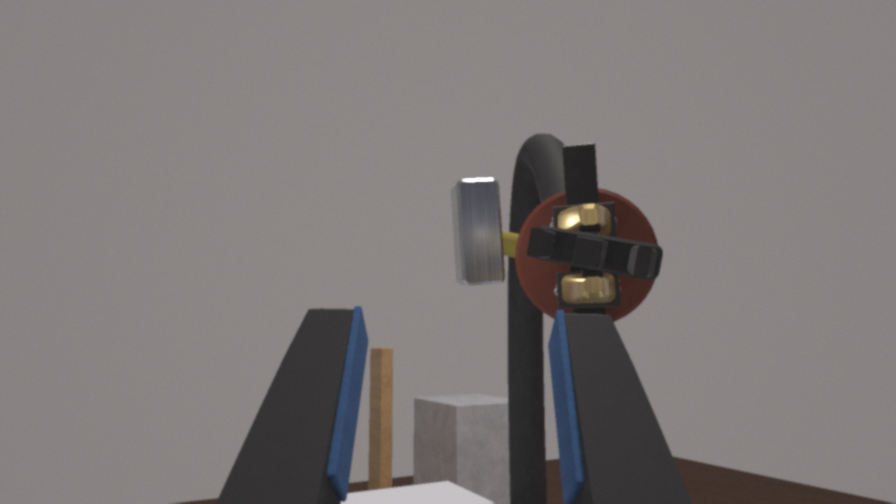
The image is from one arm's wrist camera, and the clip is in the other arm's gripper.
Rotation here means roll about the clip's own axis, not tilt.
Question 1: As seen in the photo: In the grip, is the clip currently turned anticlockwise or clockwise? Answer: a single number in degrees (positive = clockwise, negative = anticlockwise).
14
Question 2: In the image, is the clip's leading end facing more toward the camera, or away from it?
toward
